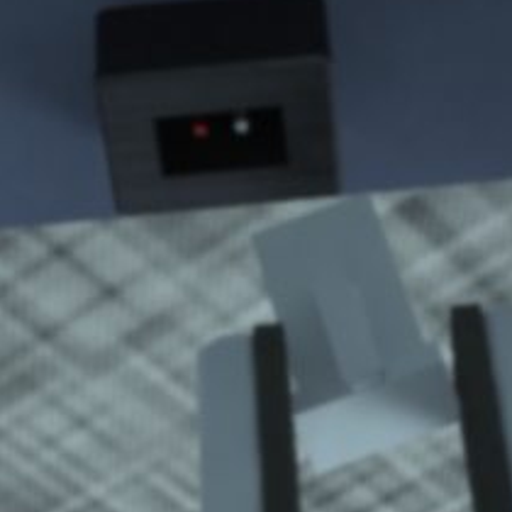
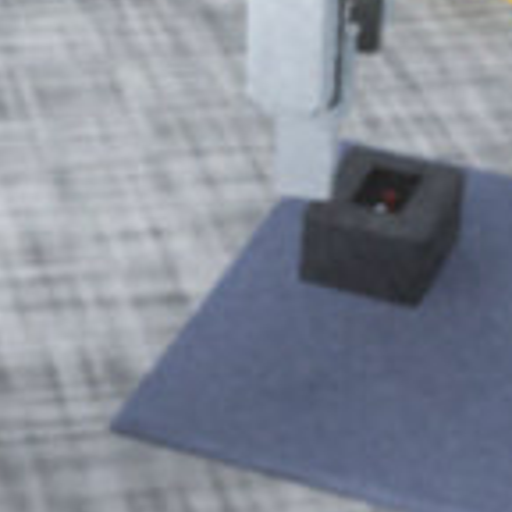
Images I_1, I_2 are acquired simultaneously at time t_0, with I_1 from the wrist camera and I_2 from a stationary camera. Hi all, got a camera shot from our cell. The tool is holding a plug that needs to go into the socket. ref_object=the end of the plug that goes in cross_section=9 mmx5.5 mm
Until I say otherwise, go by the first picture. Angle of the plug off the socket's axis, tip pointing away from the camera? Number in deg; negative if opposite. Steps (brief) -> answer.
If it were straight, the plug would be seen about 43° from end-on
It's seen about 42° from end-on
Its tail end leans 43 - 42 = 1° closer to the camera, so its tip points farther from the camera
=> 1
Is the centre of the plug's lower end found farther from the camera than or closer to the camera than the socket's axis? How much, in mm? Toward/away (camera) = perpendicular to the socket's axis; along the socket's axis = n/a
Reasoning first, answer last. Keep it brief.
The first picture: tip at (318, 236), socket at (221, 141)
The second picture: tip at (307, 172), socket at (386, 189)
Let g be the gap along the axis, d the offset away from the first picture's camera, and s the offset to the right in the first picture
s ≈ 6.5 mm
In the first picture it looks 7.2 mm out along the axis: 0.65 g + 0.76 d - 0.02 s = 7.2
In the second picture it looks -8.3 mm across the axis (right is positive): -0.96 d - 0.29 s = -8.3
Solving: g = 3.5 mm, d = 6.7 mm
=> farther, 6.7 mm
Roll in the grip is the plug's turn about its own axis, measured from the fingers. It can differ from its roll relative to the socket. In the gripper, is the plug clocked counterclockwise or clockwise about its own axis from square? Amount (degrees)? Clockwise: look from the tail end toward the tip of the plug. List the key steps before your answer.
Across its tip, its midline runs from (260, 258) to (376, 215)
Square in the fingers, that would run from (257, 249) to (378, 224)
So it's rolled about 12° counterclockwise
=> counterclockwise, 12°
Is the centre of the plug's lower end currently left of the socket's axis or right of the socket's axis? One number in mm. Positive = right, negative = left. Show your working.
Tip at (318, 236), socket at (221, 141)
Gap along the axis ≈ 3.5 mm
Pushed straight in, it lands at (315, 204)
Its miss has a component of 88.8 px right
Scale that way ≈ 13.75 px/mm
Offset = 88.8 / 13.75 = 6.5 mm
=> 6.5
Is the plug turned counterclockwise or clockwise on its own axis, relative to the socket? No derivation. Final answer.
counterclockwise
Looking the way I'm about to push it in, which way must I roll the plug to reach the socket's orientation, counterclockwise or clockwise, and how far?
Clockwise, 12°.
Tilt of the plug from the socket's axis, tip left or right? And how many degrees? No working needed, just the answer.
left, 9°
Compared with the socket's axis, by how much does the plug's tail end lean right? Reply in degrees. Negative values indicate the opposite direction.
9
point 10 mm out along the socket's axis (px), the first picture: (226, 236)
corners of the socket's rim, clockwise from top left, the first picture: (152, 117), (282, 104), (289, 166), (161, 178)
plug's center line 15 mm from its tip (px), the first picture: (367, 379)
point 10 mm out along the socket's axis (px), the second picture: (393, 106)
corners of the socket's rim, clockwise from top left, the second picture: (373, 164), (425, 175), (399, 215), (346, 203)
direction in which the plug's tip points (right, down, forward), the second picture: [0.03, 0.81, 0.58]
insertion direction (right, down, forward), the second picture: [-0.01, 0.89, 0.45]
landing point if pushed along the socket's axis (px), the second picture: (305, 201)
